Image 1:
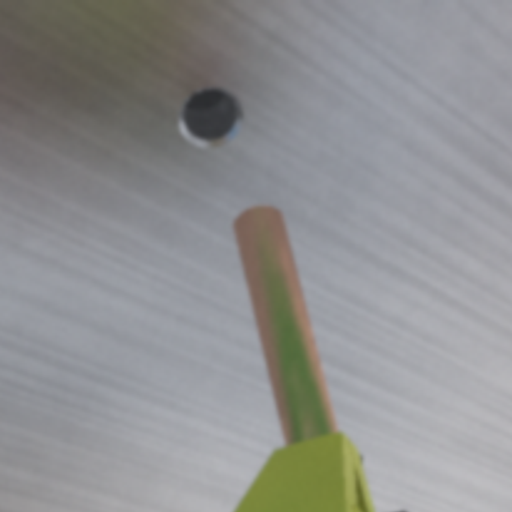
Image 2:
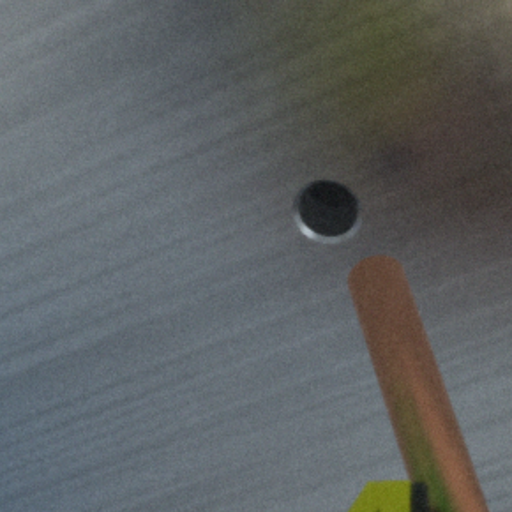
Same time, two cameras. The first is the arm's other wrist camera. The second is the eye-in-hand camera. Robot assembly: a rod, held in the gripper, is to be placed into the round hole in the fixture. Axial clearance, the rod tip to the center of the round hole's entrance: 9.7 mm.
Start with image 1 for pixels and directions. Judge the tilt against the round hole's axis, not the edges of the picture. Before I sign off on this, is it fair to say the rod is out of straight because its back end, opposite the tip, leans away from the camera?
Yes

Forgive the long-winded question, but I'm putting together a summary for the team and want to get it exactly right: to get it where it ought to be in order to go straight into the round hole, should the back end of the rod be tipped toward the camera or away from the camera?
Toward

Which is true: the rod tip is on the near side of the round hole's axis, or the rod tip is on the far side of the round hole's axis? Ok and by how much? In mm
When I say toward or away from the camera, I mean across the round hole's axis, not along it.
Far side, 4.5 mm

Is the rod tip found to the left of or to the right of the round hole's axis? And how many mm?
Right, 1.0 mm

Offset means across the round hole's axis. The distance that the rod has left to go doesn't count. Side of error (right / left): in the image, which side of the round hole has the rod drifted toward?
Right
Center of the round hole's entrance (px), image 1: x=211, y=118
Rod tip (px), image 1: x=257, y=219
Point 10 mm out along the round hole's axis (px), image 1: x=233, y=183
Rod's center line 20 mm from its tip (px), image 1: x=307, y=419
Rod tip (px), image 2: x=375, y=276
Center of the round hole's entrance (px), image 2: x=327, y=212
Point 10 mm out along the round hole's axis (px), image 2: x=316, y=276
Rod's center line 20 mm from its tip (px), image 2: x=436, y=458
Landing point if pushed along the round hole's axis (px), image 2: x=382, y=214
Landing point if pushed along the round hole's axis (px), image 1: x=235, y=156
